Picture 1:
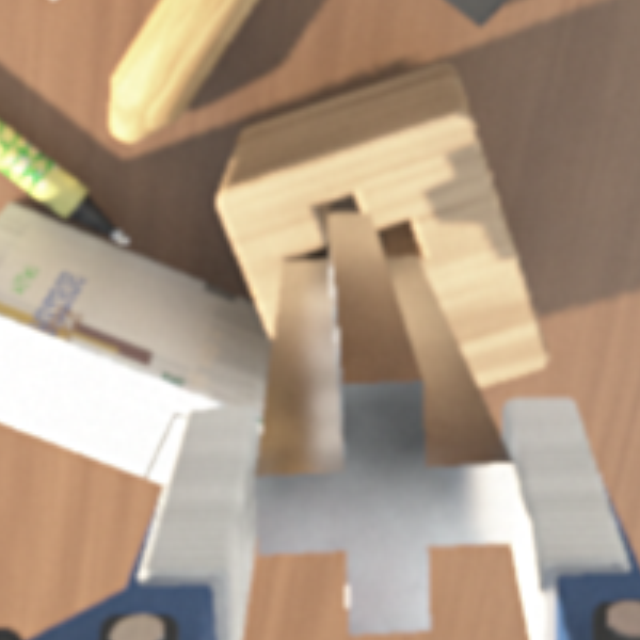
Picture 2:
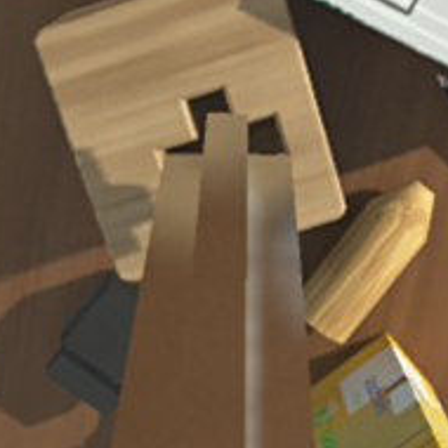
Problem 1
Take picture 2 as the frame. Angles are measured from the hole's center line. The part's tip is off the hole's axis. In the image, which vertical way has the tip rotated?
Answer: Up
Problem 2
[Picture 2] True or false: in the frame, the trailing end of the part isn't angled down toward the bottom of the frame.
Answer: False
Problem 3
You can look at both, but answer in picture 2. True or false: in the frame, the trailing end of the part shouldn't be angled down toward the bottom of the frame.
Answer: True
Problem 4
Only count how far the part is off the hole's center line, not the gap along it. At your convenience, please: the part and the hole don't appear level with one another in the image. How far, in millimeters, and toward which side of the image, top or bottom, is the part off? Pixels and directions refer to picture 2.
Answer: Toward the bottom, 1.6 mm
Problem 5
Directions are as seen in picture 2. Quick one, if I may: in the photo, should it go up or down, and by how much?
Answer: Up, 1.6 mm
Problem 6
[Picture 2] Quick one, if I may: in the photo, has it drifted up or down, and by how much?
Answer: Down, 1.6 mm
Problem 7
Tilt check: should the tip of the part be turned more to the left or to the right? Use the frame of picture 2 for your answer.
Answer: left
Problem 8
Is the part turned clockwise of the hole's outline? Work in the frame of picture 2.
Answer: Yes.
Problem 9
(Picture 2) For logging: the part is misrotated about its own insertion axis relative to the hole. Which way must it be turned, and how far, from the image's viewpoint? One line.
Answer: counterclockwise 17.4 degrees
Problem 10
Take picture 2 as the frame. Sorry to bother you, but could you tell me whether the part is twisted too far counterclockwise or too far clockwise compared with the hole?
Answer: Clockwise
